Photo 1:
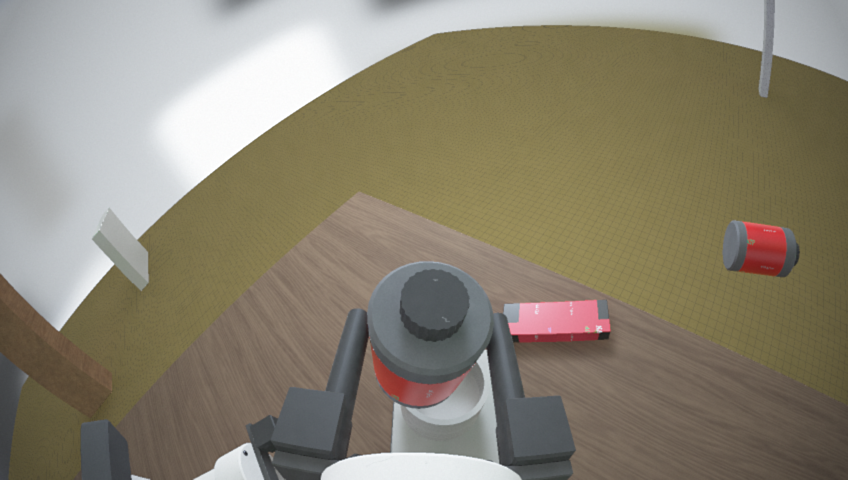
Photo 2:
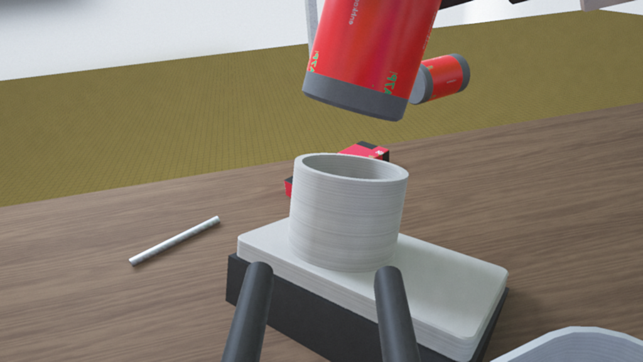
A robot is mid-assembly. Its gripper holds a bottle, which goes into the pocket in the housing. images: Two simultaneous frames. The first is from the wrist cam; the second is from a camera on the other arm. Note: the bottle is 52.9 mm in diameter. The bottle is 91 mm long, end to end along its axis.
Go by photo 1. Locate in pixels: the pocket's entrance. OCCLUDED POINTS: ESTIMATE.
(443, 381)

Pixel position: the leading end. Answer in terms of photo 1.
(417, 367)

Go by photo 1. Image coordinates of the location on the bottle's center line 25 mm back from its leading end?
(421, 354)

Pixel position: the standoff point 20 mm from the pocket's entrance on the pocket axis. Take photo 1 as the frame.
(445, 369)

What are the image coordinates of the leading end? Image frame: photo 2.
(350, 107)

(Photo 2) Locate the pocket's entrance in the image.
(351, 165)

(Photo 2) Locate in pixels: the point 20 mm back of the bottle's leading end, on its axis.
(362, 68)

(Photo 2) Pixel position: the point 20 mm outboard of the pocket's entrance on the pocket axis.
(355, 131)

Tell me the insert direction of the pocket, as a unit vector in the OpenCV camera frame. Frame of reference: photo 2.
[-0.11, 0.96, 0.26]

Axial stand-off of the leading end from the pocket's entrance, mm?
33.9 mm

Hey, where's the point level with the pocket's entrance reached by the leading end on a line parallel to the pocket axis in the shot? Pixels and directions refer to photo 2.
(342, 171)

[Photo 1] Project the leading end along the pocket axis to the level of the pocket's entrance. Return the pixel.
(418, 387)

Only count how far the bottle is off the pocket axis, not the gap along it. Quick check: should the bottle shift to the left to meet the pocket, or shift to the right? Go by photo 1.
It should shift to the right.

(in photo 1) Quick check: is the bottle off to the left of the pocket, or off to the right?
It's off to the left.

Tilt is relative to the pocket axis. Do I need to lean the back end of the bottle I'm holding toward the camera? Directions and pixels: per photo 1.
No.

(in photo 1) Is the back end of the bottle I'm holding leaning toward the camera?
Yes.

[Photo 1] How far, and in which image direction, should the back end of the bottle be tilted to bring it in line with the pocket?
5° to the left

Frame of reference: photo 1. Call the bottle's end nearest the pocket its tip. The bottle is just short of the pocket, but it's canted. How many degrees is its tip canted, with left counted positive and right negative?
+5°

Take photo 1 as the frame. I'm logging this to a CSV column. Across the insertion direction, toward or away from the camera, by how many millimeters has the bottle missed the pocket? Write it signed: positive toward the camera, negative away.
6.1

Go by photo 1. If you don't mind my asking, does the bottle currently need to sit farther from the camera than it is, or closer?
farther
